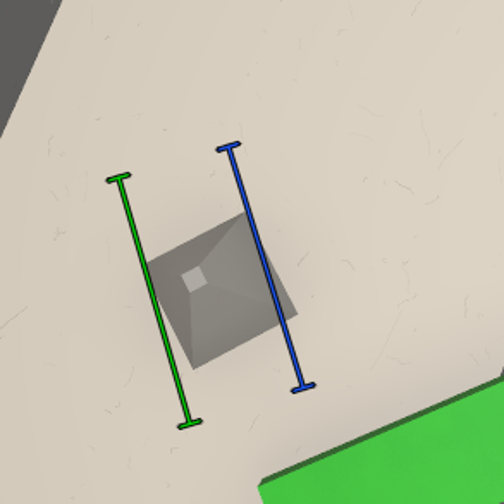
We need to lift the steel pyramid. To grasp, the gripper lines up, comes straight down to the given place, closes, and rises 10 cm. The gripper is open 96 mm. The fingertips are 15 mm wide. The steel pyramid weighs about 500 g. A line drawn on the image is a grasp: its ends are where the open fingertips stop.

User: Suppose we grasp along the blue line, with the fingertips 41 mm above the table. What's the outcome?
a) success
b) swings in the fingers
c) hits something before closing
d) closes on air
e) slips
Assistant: d
